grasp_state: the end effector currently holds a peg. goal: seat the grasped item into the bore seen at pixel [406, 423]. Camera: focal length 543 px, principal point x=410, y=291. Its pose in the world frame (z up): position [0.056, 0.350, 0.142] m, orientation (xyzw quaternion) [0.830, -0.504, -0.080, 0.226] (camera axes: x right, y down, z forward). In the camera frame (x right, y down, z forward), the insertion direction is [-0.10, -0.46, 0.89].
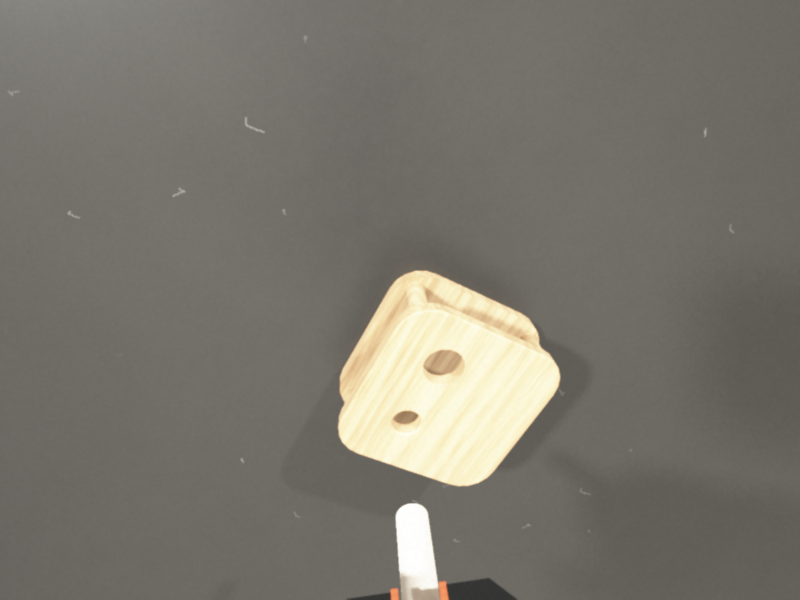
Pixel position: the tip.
x=411, y=515
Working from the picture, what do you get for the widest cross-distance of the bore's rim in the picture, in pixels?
29
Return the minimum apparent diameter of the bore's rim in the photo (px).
22
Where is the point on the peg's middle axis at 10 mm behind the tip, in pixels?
x=416, y=554
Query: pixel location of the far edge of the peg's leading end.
x=413, y=527
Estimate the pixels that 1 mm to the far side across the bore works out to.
2.8
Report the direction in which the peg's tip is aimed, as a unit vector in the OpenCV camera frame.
[-0.08, -0.35, 0.93]
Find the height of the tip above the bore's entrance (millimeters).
42
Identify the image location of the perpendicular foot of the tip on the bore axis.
x=424, y=553
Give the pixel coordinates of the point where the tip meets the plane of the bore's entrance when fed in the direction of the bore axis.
x=396, y=388
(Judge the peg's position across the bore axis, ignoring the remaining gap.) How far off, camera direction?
12 mm too close to the camera.
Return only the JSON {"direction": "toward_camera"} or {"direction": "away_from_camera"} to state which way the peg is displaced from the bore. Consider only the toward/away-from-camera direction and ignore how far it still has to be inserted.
{"direction": "toward_camera"}
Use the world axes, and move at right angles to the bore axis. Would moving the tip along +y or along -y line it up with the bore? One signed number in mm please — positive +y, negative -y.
-8
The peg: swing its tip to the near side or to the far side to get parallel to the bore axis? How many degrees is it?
7° to the near side
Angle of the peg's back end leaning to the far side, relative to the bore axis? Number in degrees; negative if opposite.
-7
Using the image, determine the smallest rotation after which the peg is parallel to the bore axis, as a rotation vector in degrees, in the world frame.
[4, -5, 0]
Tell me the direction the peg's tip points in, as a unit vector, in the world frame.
[-0.09, -0.07, -0.99]
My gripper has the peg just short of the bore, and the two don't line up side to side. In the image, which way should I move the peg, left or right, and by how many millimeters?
Right, 2 mm
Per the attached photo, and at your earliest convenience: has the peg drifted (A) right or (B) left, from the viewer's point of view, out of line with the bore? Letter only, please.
B
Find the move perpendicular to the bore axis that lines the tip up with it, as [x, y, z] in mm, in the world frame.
[-9.3, -8.1, 0.0]
